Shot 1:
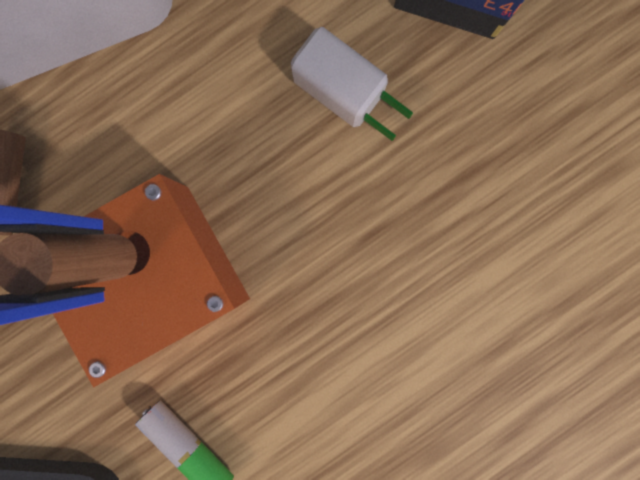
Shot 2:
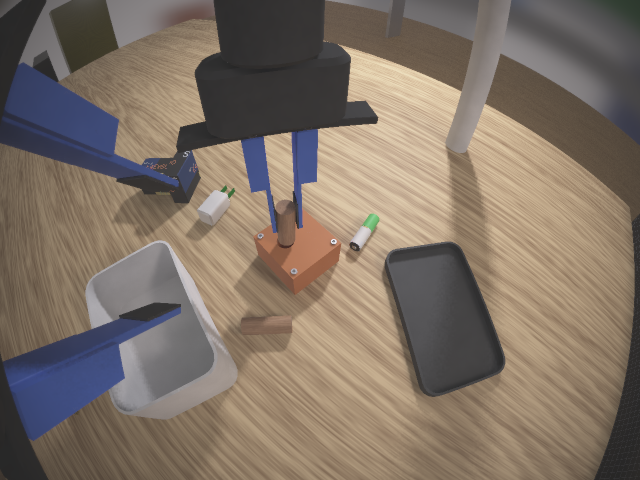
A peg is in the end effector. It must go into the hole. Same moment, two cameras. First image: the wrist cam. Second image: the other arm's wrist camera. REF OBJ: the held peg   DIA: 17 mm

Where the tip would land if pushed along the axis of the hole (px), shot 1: (123, 256)
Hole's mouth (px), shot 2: (285, 240)
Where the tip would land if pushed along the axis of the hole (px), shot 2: (287, 242)
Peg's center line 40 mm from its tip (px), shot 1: (40, 263)
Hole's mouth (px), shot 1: (128, 252)
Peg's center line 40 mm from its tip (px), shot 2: (285, 212)
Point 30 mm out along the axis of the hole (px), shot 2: (283, 222)
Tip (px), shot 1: (114, 256)
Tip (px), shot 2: (286, 238)
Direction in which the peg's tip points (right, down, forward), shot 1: [0.04, -0.03, 1.00]
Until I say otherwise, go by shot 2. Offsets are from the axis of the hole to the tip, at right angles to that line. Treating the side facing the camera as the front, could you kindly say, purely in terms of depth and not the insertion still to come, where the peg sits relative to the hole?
In front of it
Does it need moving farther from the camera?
Yes.
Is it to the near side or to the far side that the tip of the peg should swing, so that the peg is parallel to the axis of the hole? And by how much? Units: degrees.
Near side, 2°
